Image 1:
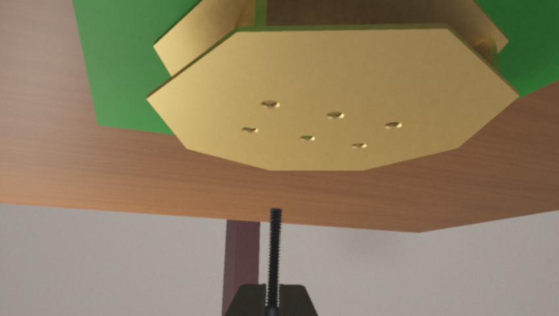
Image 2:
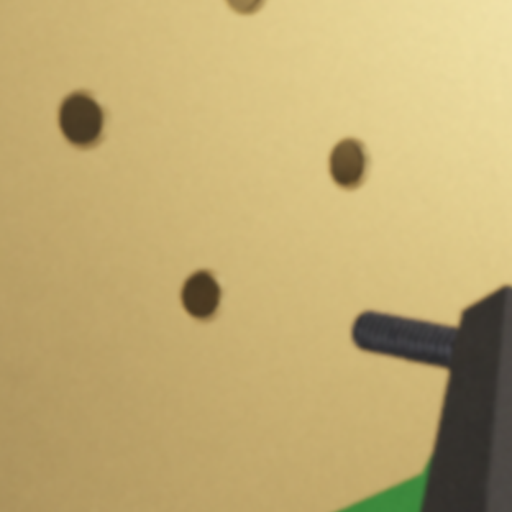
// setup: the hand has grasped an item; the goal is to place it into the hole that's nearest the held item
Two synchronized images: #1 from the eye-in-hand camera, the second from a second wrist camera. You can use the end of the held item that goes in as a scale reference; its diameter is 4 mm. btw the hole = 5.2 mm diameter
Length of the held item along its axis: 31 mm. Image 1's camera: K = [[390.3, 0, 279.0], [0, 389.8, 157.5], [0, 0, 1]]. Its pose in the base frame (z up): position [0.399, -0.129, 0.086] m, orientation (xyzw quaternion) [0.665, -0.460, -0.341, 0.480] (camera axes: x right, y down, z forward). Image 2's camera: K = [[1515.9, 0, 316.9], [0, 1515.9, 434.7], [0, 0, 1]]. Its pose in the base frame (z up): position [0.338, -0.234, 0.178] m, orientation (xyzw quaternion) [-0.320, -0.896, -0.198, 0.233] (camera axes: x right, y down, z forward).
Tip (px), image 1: [276, 208]
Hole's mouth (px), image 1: [269, 104]
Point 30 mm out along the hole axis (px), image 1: [267, 193]
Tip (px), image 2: [365, 330]
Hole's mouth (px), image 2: [203, 296]
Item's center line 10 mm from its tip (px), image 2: [435, 344]
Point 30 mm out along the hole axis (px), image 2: [354, 337]
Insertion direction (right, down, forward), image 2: [-0.55, -0.21, 0.81]
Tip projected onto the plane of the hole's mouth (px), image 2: [187, 283]
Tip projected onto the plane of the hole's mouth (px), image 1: [277, 104]

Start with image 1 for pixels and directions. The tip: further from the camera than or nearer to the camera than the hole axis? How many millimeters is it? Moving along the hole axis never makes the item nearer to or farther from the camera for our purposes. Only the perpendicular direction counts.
0.1 mm further

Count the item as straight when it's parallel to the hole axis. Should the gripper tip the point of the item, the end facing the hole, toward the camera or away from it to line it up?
Away from it

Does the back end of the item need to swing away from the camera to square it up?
No

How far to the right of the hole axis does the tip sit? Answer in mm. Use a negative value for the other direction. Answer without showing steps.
2.6

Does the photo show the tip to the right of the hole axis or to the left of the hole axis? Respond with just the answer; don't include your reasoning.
Right

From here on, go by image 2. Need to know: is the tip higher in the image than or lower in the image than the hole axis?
Higher
